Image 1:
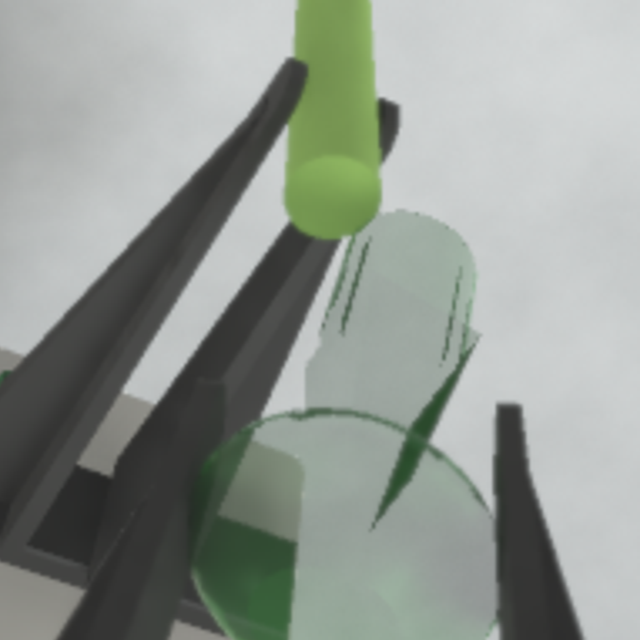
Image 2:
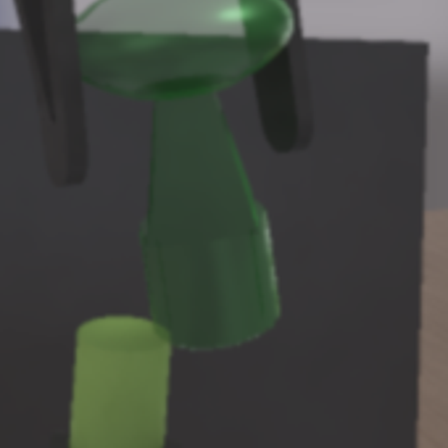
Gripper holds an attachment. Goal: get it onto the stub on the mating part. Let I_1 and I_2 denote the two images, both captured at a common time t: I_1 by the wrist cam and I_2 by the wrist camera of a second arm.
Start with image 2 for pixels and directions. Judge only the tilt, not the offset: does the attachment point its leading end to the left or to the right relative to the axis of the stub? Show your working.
Leading end at [216, 318]
30 mm back along its center line: [186, 106]
If it were straight, that would be at [230, 101]
The difference has a component of 44.4 px to the left
At about 7.17 px/mm, that's 44.4 / 7.17 = 6.2 mm
Its rear end leans asin(6.2 / 30) = 12° that way, so its leading end points to the right
=> right

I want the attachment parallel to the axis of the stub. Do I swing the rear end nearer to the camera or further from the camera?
further

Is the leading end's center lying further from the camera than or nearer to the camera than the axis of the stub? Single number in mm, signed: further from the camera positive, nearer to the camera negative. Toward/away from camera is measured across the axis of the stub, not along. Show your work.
Image 2: leading end at [216, 318], stub at [124, 334]
Image 1: leading end at [410, 266], stub at [332, 198]
Let g be the gap along the axis, d the offset away from image 2's camera, and s the offset to the right in image 2
s ≈ 12.8 mm
In image 2 it looks 2.7 mm out along the axis: 0.94 g + 0.35 d - 0.02 s = 2.7
In image 1 it looks 8.6 mm out along the axis: 0.62 g - 0.7 d + 0.36 s = 8.6
Solving: g = 4.0 mm, d = -2.2 mm
=> -2.2
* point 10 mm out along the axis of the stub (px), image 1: [332, 252]
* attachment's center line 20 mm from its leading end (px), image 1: [381, 388]
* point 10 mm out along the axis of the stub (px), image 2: [129, 262]
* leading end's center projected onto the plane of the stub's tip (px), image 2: [214, 346]
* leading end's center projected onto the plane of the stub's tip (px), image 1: [409, 245]

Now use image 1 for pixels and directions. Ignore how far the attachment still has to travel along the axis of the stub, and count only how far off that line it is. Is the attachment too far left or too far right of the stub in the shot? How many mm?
Right, 9.9 mm

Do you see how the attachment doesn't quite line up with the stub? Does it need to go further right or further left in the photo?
It needs to go further left.
